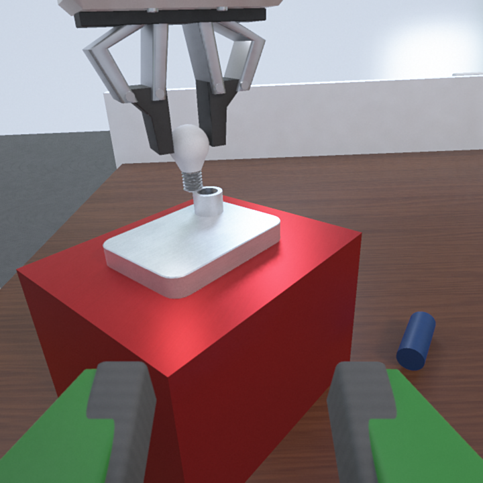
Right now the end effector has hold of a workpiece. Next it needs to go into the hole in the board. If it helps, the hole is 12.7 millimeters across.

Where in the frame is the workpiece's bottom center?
[193, 189]
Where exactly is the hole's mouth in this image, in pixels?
[207, 191]
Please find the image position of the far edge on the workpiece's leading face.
[193, 185]
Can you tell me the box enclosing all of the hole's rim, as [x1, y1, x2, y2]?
[196, 187, 217, 194]
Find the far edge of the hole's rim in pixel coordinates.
[206, 187]
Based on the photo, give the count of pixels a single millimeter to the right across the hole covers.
1.7
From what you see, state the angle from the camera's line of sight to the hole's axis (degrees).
71
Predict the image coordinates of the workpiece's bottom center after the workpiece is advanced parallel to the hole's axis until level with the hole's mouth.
[193, 191]
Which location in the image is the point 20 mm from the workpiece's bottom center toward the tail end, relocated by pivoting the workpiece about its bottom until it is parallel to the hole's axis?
[190, 156]
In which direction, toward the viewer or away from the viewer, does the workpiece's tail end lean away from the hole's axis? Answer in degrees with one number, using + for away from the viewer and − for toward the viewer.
0
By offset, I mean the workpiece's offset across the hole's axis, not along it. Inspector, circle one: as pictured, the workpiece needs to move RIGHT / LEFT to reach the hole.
Right
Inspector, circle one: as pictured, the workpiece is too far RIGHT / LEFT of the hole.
Left
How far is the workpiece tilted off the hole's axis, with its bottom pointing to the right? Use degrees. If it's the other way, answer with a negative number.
0
